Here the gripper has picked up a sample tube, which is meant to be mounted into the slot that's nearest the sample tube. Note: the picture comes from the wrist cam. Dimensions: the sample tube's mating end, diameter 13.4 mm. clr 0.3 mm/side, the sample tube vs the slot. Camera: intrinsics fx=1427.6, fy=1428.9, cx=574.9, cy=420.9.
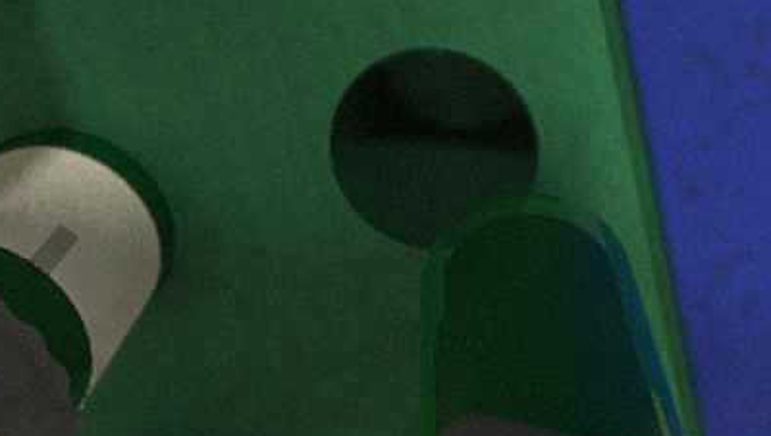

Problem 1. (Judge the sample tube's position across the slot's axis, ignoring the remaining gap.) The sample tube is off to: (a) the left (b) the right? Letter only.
b
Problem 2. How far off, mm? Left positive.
-7.3 mm
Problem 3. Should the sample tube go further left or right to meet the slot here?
left
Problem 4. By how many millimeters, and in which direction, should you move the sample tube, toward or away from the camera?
4.4 mm toward the camera
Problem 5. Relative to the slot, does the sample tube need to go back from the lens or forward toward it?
Forward toward the lens, 4.4 mm.
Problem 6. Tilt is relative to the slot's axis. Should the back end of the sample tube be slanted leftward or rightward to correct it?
It should be slanted leftward.
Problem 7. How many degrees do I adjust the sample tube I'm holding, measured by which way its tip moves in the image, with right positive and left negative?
6°
